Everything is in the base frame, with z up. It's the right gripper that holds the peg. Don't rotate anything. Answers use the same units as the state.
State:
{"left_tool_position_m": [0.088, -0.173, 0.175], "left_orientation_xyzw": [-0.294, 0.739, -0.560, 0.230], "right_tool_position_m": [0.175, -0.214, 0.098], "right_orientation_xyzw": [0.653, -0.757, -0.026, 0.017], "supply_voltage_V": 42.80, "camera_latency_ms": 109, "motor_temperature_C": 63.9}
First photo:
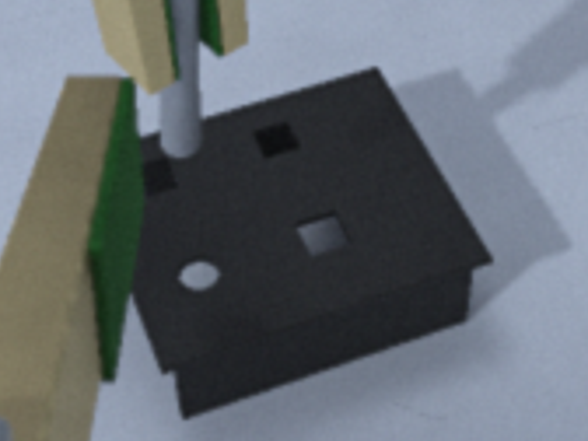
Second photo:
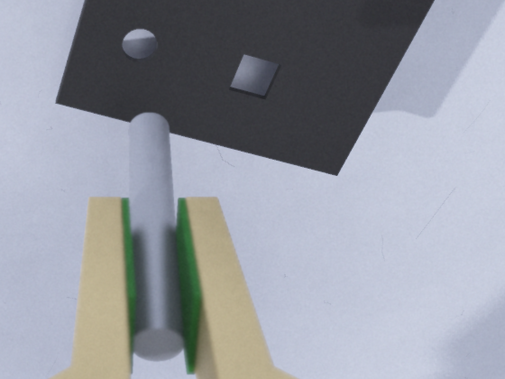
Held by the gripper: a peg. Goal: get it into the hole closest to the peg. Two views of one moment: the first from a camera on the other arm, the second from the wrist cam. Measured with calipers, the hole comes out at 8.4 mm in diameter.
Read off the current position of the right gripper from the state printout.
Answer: [0.175, -0.214, 0.098]
